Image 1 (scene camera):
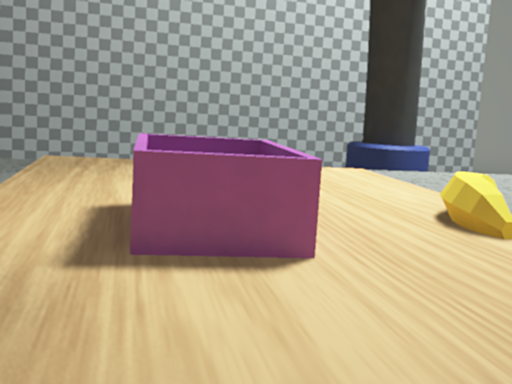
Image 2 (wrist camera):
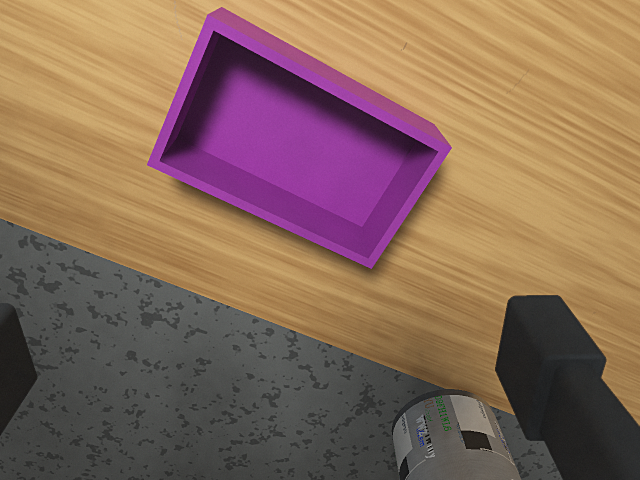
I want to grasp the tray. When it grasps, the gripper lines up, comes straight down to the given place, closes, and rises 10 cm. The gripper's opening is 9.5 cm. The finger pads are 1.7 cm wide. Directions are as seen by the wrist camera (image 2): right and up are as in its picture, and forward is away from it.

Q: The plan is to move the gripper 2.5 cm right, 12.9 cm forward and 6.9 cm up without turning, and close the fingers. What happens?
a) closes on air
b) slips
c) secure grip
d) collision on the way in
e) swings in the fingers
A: c

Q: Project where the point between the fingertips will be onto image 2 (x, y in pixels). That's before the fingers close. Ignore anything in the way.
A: [352, 129]
